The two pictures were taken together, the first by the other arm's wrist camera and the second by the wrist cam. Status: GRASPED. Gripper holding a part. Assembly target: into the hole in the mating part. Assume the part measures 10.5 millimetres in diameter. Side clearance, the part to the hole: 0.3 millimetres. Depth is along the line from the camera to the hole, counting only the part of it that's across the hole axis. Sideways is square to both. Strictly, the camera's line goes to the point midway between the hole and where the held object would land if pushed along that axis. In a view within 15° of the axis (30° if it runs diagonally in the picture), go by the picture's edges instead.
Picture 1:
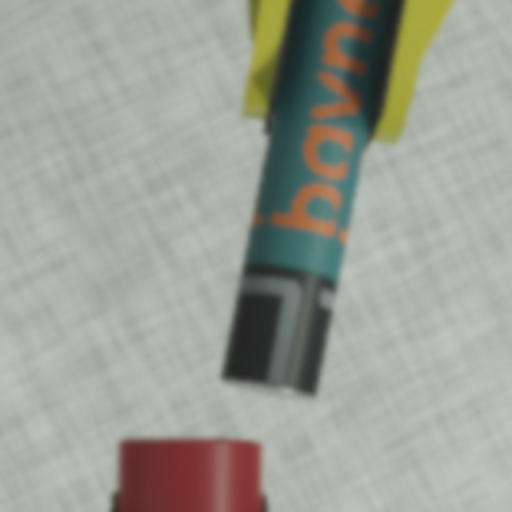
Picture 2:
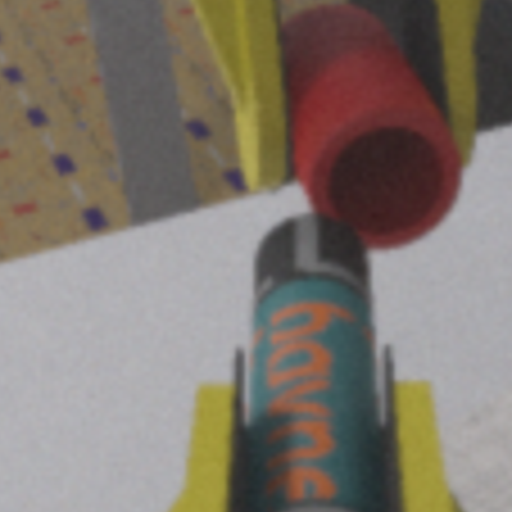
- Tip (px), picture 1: (267,391)
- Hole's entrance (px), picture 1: (190,440)
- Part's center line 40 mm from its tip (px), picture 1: (338,28)
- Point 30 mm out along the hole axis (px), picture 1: (195,151)
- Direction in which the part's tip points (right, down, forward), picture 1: [-0.20, 0.98, -0.08]
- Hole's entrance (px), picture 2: (386,181)
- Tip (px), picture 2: (312,262)
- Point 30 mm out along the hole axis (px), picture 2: (469,343)
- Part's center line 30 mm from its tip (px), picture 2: (314,449)
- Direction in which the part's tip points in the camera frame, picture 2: [0.03, -0.46, 0.89]
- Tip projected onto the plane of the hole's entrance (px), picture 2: (301,235)
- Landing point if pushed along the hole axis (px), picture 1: (266,443)
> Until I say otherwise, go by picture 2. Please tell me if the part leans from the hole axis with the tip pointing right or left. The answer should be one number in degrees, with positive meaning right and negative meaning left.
10
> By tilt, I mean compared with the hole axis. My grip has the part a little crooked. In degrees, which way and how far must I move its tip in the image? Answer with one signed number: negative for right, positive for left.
10°
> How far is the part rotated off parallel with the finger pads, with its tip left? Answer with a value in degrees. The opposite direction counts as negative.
0
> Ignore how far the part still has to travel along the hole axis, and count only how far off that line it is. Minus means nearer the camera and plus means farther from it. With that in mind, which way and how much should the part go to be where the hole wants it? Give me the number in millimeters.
-1.4 mm
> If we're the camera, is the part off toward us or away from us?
away from us
